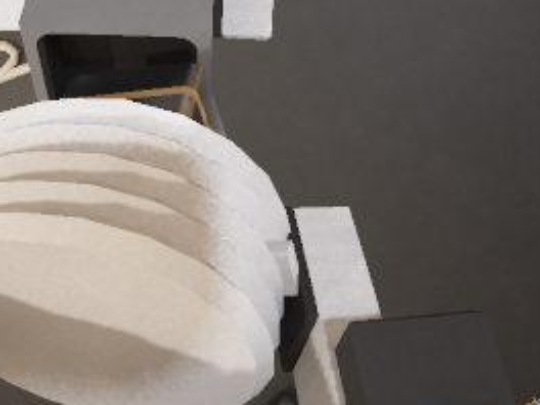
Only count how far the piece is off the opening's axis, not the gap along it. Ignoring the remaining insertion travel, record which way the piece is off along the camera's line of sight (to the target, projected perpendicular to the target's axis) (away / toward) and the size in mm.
Away, 3.1 mm

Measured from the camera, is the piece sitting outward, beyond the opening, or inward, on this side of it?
Outward

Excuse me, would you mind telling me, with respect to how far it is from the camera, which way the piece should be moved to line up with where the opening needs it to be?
Nearer the camera

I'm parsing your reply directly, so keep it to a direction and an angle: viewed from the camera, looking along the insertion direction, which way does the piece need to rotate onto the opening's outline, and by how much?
clockwise 18°

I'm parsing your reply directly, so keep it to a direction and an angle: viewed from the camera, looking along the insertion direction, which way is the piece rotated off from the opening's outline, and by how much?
counterclockwise 18°

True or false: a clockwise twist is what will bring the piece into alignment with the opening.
True

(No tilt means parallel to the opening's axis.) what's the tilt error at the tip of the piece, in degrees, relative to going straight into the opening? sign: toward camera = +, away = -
-7°

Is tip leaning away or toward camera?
away

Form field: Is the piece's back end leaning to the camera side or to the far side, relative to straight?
The back end leans 7° to the camera side.

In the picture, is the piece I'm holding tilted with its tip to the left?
No

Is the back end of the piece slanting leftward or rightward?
It slants leftward.

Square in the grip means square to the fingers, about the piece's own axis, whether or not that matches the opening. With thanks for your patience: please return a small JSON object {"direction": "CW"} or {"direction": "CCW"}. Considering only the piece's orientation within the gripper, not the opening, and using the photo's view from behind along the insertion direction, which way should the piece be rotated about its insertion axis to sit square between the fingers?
{"direction": "CW"}

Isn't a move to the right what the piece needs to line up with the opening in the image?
No

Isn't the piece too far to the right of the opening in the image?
Yes
